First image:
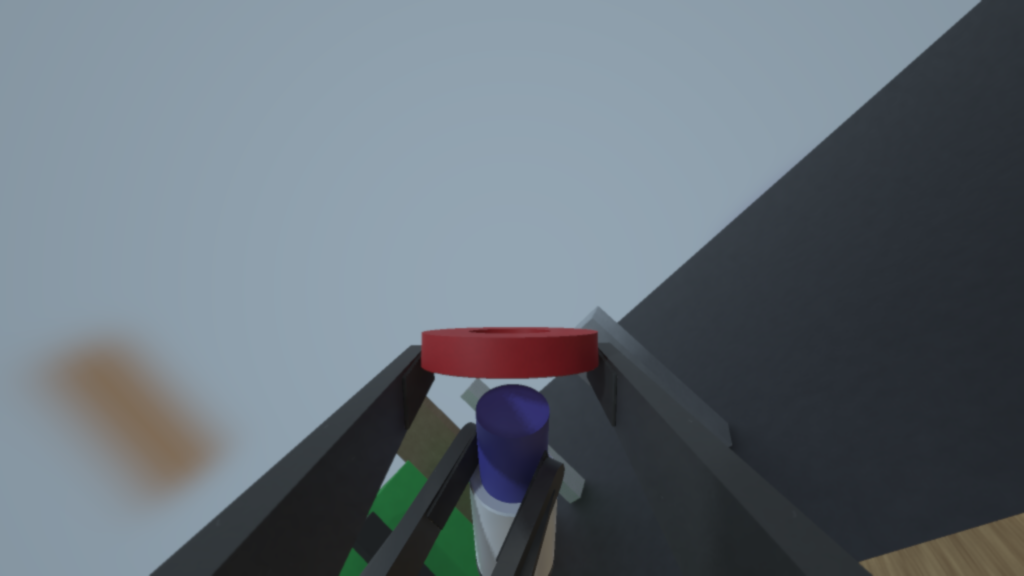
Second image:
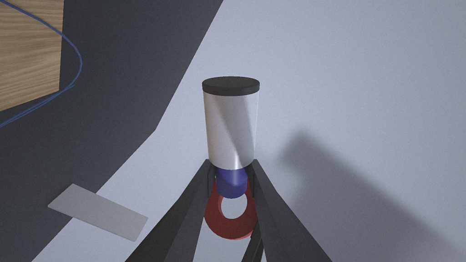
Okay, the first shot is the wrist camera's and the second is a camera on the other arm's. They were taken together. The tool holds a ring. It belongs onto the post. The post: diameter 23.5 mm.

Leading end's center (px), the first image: (509, 363)
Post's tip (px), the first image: (512, 408)
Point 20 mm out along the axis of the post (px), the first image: (511, 356)
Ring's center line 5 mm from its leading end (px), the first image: (509, 346)
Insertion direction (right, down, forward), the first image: [0.01, 0.90, 0.43]
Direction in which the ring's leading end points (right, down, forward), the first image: [0.00, 1.00, -0.06]
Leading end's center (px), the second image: (232, 202)
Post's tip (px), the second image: (231, 186)
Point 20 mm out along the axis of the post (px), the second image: (231, 204)
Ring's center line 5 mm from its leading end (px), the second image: (233, 203)
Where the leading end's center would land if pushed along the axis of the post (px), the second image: (232, 186)
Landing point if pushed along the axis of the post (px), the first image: (510, 408)
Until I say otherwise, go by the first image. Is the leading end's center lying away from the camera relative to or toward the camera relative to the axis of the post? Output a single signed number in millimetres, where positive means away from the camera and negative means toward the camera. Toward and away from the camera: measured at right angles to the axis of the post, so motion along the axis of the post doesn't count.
0.2
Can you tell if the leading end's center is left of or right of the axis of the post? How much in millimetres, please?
0.5 mm left
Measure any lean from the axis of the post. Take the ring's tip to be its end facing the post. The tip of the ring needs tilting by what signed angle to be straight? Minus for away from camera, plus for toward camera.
-29°
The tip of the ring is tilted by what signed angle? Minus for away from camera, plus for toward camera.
+29°
